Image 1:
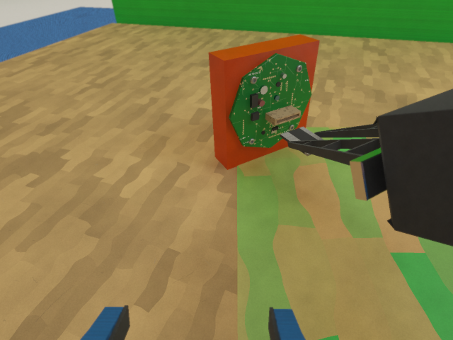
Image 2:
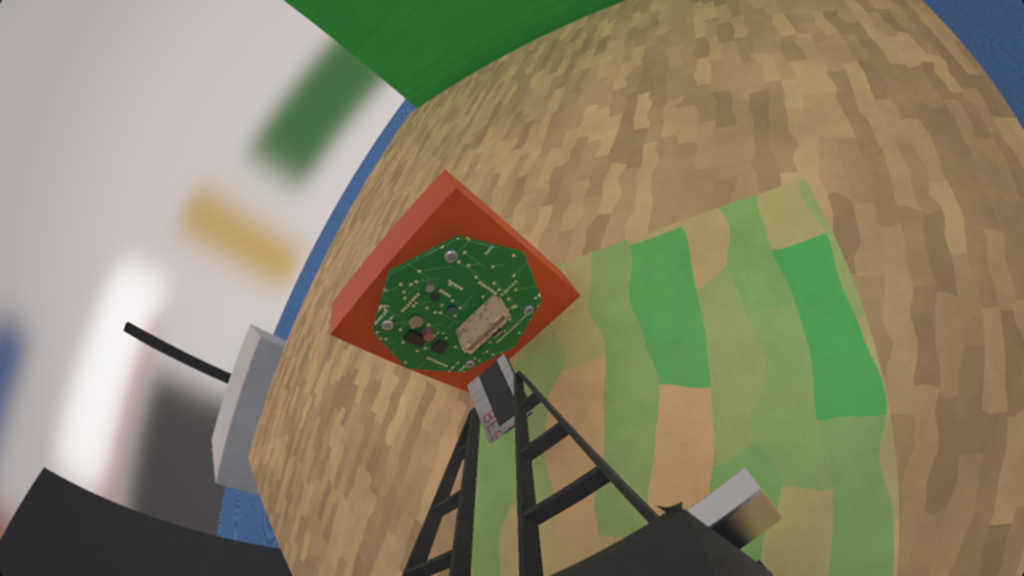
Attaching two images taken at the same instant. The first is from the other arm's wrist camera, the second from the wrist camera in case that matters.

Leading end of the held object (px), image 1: (291, 131)
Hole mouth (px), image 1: (288, 118)
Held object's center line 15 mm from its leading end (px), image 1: (304, 139)
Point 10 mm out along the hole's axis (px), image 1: (295, 123)
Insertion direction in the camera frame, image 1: [-0.50, -0.52, 0.69]
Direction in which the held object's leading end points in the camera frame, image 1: [-0.51, -0.53, 0.68]
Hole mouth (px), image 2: (486, 333)
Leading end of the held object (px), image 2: (486, 370)
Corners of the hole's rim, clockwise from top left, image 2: (466, 349), (502, 315), (506, 317), (470, 350)
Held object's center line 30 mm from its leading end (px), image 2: (509, 424)
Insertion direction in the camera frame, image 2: [-0.34, -0.59, 0.73]
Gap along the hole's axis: 15.5 mm
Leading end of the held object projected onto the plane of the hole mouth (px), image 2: (476, 347)
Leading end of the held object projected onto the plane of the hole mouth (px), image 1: (279, 123)

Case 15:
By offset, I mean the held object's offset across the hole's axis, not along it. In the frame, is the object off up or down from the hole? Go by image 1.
down

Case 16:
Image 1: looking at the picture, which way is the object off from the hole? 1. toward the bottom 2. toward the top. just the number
1

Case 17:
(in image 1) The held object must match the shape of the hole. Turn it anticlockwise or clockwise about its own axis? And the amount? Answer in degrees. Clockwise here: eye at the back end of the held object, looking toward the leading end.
Anticlockwise, 1°

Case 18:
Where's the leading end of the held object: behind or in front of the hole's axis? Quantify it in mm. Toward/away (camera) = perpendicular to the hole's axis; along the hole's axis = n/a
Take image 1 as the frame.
In front, 5.4 mm

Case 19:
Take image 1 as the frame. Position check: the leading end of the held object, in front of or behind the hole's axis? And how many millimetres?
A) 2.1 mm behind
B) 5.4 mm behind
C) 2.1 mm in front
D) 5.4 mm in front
D
